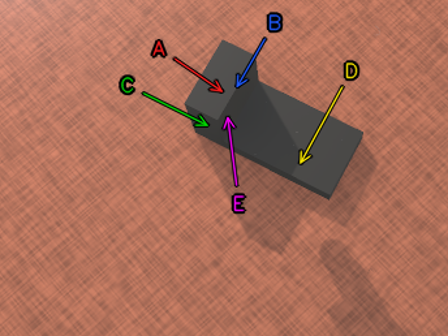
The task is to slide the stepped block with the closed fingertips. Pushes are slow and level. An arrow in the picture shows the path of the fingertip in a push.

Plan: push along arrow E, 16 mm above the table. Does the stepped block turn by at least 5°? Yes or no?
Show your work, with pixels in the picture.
The push goes from (236, 185) to (227, 117).
In the picture, it goes mostly up.
The center of mass is at (256, 116).
The push's line passes left of the center of mass.
Pushing up, left of the center of mass, turns it clockwise.
Answer: Yes
